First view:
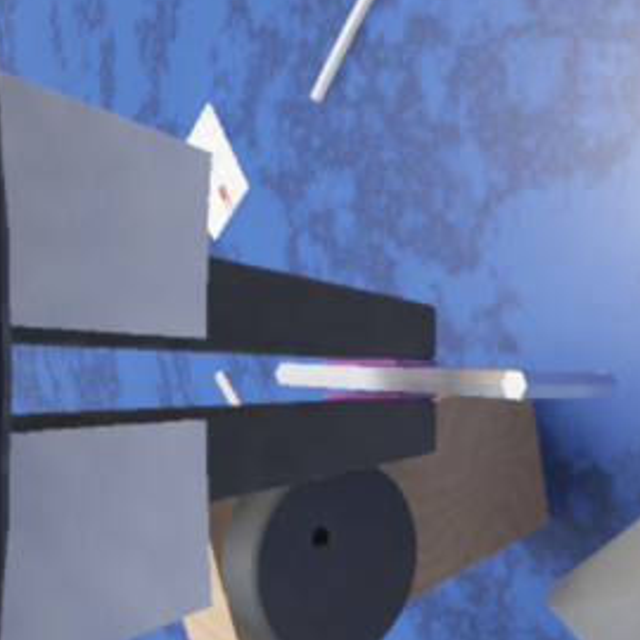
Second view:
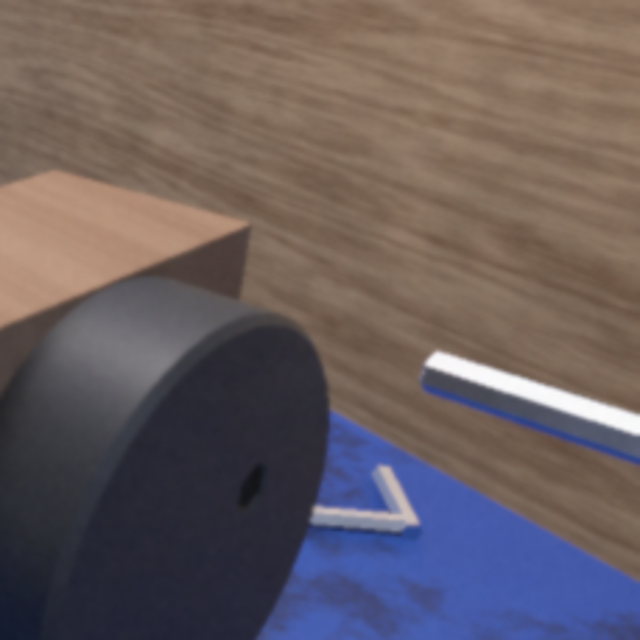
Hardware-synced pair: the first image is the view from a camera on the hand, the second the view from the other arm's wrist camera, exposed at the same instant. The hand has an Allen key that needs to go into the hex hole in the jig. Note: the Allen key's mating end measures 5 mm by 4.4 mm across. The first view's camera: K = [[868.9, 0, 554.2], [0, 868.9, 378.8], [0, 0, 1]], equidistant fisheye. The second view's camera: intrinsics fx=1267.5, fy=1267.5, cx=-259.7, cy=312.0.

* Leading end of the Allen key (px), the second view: [428, 371]
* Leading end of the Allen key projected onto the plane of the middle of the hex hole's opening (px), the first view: [284, 373]
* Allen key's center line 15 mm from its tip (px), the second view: [560, 415]
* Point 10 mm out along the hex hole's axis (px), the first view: [348, 543]
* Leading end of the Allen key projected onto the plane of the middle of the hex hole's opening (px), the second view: [426, 371]
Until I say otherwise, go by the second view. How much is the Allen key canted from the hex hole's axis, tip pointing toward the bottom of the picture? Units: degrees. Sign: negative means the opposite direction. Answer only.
0
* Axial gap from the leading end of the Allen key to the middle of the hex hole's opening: 0.2 mm
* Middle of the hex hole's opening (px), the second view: [253, 488]
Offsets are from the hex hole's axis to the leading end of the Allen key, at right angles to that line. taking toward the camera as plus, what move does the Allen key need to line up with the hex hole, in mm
+34.0 mm
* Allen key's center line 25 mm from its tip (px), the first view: [354, 377]
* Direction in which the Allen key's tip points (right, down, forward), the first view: [-0.79, -0.03, 0.61]
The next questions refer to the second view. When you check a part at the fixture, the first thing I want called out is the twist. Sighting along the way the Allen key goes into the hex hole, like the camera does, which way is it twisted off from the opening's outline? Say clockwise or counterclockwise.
clockwise
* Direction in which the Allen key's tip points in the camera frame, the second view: [-0.62, -0.30, 0.72]
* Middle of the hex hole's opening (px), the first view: [322, 537]
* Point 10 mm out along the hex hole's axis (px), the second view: [345, 527]
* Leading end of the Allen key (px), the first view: [284, 373]
